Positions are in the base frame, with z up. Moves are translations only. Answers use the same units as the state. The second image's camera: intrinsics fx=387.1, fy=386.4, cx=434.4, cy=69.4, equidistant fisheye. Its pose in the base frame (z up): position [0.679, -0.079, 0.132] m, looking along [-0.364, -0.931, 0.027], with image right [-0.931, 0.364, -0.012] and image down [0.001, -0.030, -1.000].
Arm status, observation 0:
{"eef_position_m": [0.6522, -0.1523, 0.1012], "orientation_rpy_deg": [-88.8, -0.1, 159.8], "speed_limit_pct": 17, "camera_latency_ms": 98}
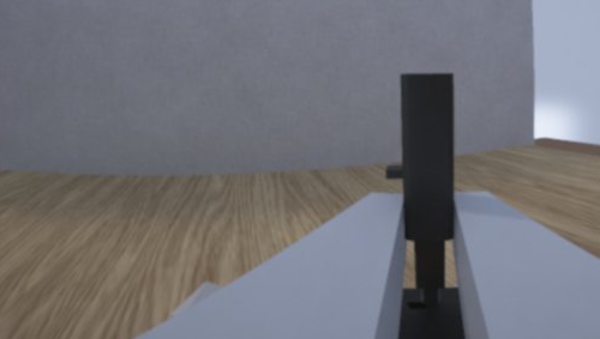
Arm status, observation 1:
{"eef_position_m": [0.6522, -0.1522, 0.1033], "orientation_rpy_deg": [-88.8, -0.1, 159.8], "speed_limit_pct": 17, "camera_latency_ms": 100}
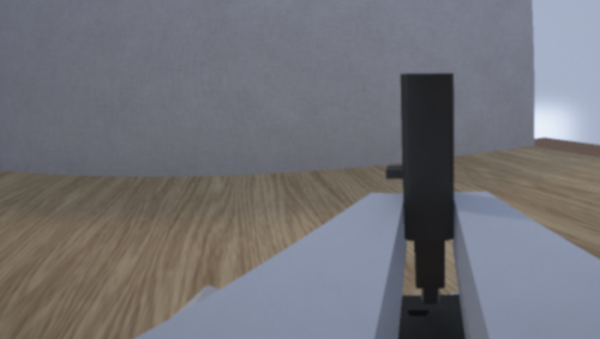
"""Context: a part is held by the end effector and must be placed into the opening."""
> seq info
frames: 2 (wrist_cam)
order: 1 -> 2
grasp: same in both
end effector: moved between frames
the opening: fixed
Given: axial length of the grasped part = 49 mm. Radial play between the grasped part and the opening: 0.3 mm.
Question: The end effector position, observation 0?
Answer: [0.6522, -0.1523, 0.1012]

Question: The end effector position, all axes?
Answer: [0.6522, -0.1522, 0.1033]

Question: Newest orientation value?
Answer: [-88.8, -0.1, 159.8]

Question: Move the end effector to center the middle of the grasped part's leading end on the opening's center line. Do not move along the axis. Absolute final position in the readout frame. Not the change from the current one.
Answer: [0.6552, -0.1520, 0.1033]
